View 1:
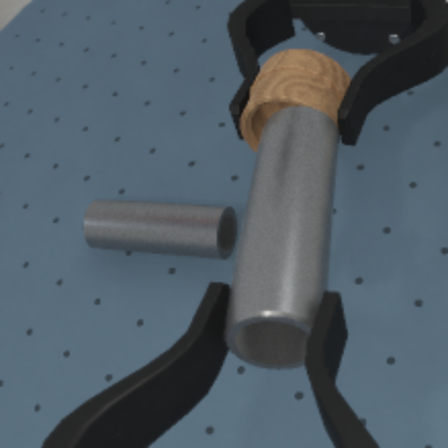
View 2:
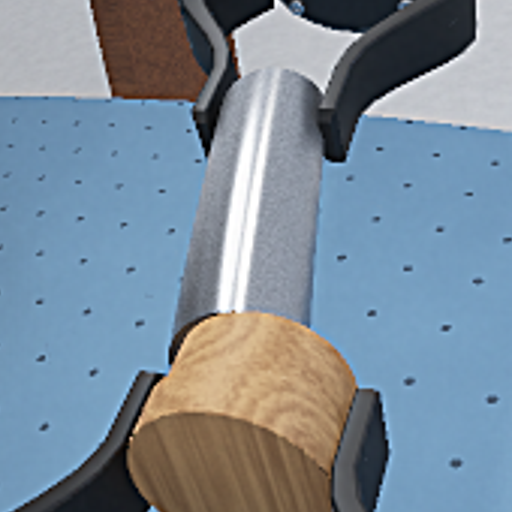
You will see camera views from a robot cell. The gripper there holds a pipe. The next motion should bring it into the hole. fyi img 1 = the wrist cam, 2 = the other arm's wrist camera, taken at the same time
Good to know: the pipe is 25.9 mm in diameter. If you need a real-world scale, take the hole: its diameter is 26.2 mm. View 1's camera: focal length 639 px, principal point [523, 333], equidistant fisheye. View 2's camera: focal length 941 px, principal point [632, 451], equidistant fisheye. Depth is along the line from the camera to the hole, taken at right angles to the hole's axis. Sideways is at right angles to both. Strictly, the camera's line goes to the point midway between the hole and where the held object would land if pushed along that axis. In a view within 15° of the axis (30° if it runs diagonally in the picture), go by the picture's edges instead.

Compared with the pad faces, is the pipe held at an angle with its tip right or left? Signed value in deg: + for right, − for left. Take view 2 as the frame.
11
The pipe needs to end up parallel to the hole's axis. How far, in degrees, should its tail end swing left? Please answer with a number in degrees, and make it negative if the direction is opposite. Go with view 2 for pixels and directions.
-12
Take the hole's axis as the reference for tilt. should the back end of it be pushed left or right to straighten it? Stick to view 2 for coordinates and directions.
right
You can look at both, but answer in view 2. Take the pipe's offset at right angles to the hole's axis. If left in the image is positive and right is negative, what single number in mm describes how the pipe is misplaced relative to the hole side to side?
+6.2 mm
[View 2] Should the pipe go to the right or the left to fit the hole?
It should go to the right.
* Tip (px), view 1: [300, 137]
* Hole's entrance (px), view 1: [286, 134]
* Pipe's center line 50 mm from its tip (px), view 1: [283, 252]
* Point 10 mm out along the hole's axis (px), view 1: [277, 155]
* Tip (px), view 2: [238, 362]
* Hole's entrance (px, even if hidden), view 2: [268, 380]
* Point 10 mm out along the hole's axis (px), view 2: [282, 341]
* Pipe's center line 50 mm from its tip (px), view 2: [261, 188]
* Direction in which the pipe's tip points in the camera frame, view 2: [0.18, 0.81, -0.56]
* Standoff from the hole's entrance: 2.9 mm
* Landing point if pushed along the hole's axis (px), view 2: [233, 373]
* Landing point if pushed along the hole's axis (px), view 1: [302, 131]
